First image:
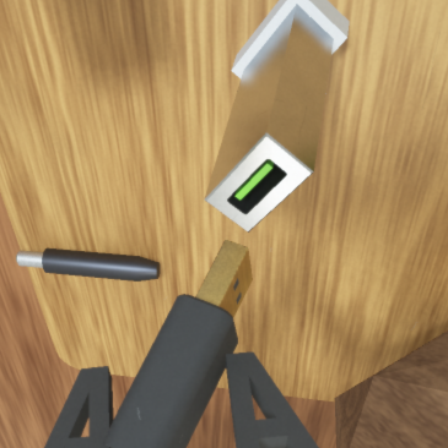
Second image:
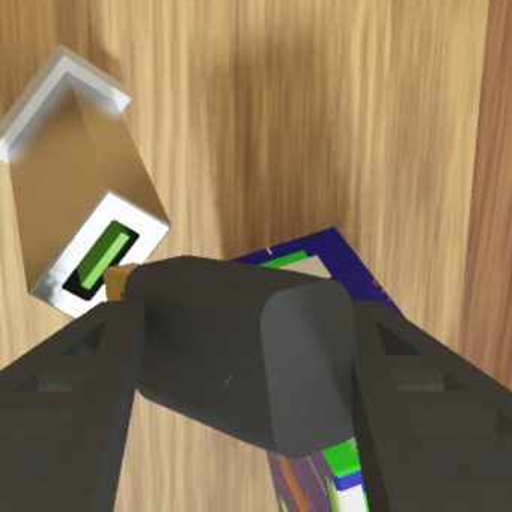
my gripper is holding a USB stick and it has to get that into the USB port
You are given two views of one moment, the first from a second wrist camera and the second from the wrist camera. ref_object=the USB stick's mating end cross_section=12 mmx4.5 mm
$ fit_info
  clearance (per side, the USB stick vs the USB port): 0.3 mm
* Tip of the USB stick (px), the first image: [239, 259]
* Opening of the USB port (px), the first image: [256, 187]
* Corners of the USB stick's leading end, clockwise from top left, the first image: [224, 238], [249, 246], [253, 279], [231, 271]
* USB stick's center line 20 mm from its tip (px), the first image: [190, 357]
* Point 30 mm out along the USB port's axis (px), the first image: [230, 298]
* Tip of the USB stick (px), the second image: [123, 313]
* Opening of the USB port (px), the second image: [101, 261]
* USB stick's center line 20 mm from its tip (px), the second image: [203, 335]
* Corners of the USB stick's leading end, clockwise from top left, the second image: [101, 268], [134, 261], [145, 357], [113, 366]
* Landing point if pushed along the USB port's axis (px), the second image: [103, 245]
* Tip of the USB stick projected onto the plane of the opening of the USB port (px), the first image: [254, 198]
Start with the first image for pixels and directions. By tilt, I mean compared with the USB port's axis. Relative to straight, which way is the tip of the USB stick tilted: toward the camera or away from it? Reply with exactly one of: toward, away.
toward
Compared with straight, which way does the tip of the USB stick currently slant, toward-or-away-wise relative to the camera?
Toward the camera
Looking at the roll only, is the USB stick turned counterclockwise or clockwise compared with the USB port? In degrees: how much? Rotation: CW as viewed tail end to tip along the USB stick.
37° counterclockwise
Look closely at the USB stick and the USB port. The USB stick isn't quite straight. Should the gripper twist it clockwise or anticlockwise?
clockwise
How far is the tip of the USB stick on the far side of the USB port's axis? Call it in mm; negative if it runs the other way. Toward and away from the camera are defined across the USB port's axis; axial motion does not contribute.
+2
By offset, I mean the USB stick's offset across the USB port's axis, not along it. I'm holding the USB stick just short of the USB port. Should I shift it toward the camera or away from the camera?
I should shift it toward the camera.
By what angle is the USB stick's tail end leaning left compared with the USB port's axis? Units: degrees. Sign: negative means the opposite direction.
+13
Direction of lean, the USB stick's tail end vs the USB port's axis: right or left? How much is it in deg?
13° left
